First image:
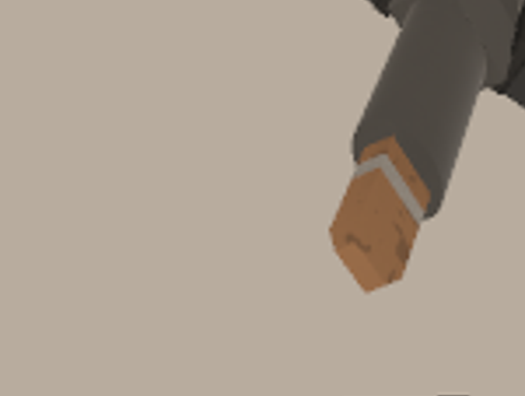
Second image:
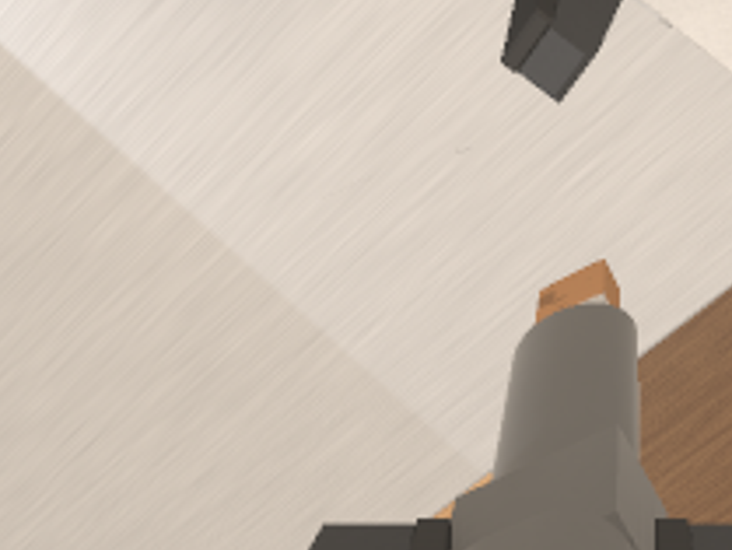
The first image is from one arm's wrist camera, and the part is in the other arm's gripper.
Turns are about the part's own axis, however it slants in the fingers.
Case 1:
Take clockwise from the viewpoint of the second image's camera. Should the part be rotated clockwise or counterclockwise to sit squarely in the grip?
clockwise

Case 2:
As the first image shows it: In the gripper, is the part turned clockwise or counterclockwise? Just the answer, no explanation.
clockwise

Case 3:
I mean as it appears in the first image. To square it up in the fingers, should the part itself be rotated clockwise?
no

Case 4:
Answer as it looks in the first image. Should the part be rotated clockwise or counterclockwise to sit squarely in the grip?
counterclockwise
